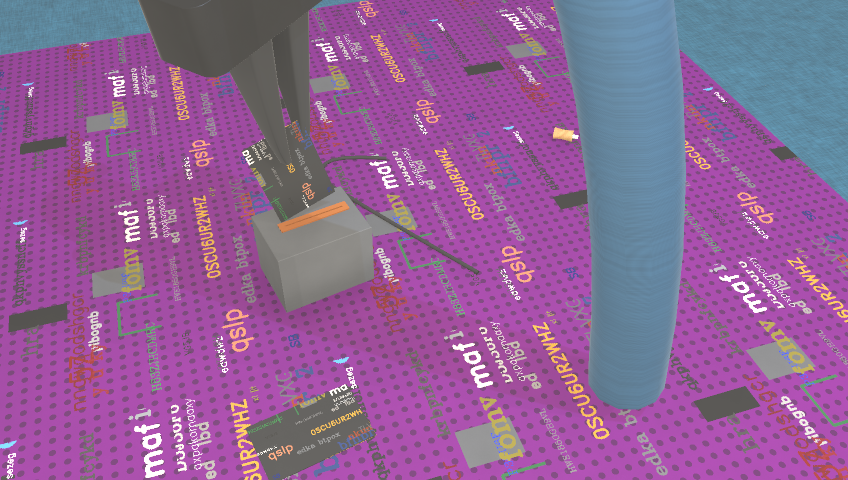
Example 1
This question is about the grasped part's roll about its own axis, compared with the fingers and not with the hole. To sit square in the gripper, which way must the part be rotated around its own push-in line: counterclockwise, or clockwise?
It must be rotated counterclockwise, by 27 degrees.
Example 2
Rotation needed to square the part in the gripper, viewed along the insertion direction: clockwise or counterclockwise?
Counterclockwise
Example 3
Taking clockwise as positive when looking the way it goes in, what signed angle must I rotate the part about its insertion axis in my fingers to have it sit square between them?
-27°
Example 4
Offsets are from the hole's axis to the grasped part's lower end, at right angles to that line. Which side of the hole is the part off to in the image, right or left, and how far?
Left, 4 mm
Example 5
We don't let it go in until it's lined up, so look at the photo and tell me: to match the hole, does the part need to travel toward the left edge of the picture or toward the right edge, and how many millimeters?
Toward the right edge, 4 mm
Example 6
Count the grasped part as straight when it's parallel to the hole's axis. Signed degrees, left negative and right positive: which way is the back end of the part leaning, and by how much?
-15°
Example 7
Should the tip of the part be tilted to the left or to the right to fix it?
The tip should be tilted to the left.
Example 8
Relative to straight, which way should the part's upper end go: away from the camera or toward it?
Its upper end should go away from the camera.
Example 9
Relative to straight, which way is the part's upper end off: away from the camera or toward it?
Its upper end is off toward the camera.
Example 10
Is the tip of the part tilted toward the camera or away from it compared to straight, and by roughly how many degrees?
Away from the camera, 3°
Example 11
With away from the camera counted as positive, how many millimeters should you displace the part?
-5 mm
